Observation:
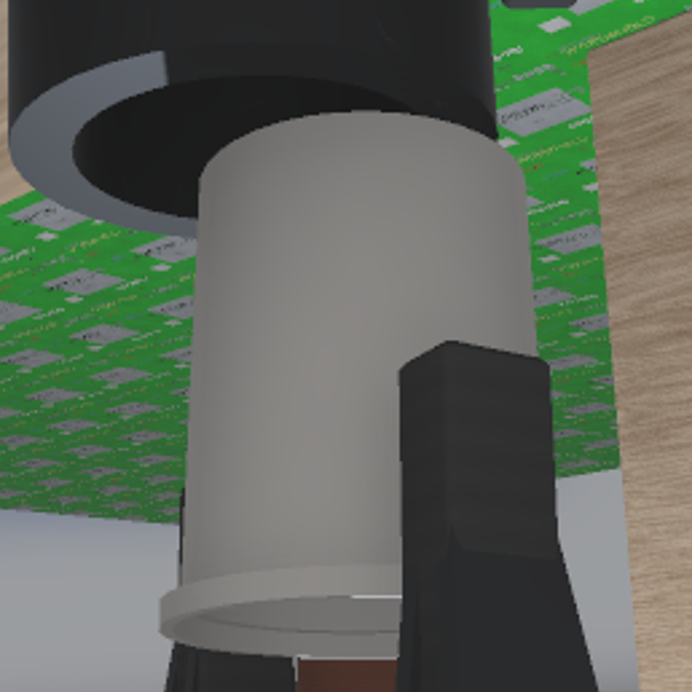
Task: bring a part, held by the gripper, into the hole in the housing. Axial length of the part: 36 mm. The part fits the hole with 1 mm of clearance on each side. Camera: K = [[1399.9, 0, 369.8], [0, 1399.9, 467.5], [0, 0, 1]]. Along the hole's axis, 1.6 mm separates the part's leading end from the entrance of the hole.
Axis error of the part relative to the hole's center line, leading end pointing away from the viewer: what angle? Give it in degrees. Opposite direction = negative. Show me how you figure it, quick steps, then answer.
If it were straight, the part would be seen about 69° from end-on
It's seen about 64° from end-on
Its rear end leans 69 - 64 = 5° toward the viewer, so its leading end points away from the viewer
=> 5
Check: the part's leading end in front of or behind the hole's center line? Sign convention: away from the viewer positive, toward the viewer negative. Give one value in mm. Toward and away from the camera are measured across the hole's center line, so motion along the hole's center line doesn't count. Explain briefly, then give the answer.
Leading end at (362, 194), hole at (257, 157)
Gap along the axis ≈ 1.6 mm
Pushed straight in, it lands at (361, 175)
Its miss has a component of 21.7 px away from the viewer
Scale that way ≈ 4.87 px/mm
Offset = 21.7 / 4.87 = 4.5 mm
=> 4.5
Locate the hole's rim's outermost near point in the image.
(245, 75)
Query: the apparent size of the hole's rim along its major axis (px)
366 px
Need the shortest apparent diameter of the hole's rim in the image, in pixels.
146 px
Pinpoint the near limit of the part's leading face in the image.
(365, 111)
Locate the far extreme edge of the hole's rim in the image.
(265, 221)
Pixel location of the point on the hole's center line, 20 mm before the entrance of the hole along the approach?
(266, 405)
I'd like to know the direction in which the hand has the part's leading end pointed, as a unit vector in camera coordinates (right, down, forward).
[-0.01, -0.96, 0.26]
